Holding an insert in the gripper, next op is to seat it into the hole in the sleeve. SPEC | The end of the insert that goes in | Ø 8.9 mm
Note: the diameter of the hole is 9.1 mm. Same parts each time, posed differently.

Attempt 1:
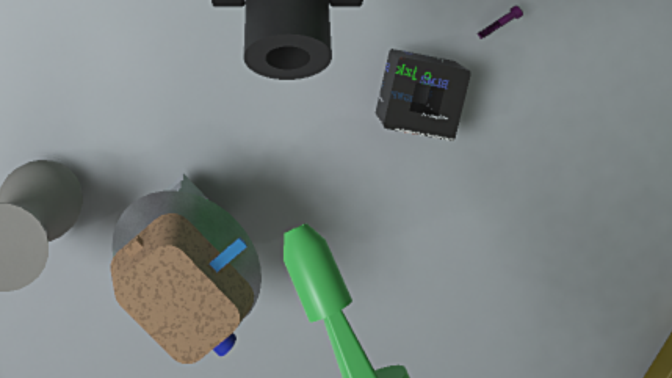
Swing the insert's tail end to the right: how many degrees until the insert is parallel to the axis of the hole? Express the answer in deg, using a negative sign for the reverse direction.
-24
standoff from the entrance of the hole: 30.4 mm

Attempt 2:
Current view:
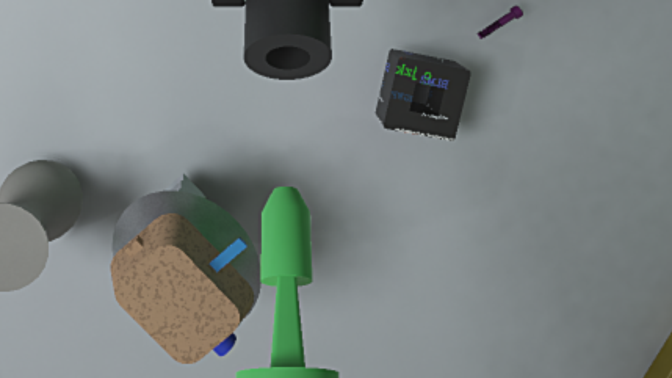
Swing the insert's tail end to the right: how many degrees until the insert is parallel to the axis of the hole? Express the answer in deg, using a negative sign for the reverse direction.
0
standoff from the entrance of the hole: 25.8 mm

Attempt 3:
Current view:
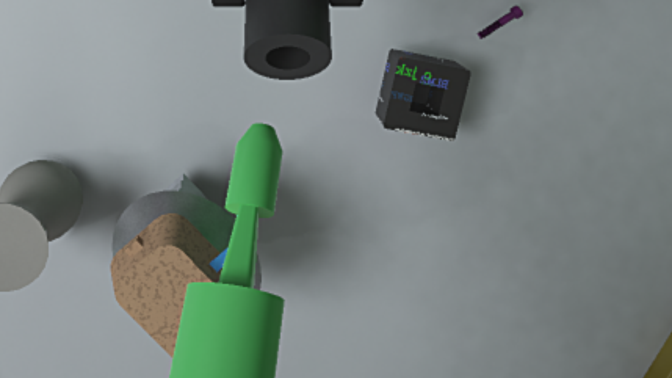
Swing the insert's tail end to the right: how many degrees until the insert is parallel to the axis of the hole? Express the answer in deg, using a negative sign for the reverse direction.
+8
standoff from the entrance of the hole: 14.5 mm

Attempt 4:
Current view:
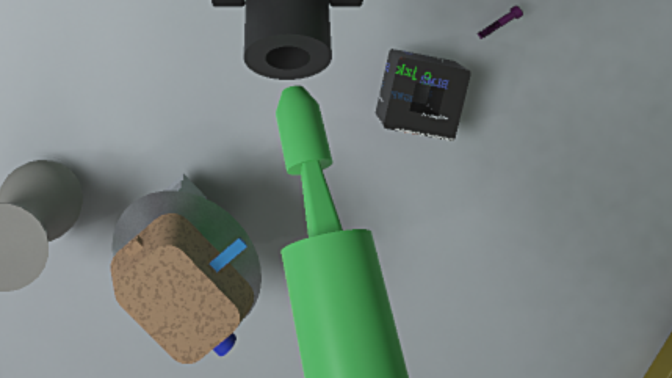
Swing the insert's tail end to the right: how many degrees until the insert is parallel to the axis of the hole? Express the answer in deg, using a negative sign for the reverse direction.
-11
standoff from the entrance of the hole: 6.0 mm

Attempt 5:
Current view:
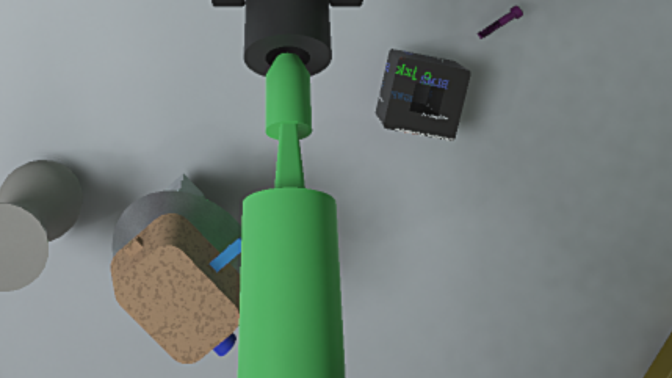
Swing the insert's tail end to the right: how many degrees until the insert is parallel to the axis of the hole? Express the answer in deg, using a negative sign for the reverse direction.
0
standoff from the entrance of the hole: 0.2 mm
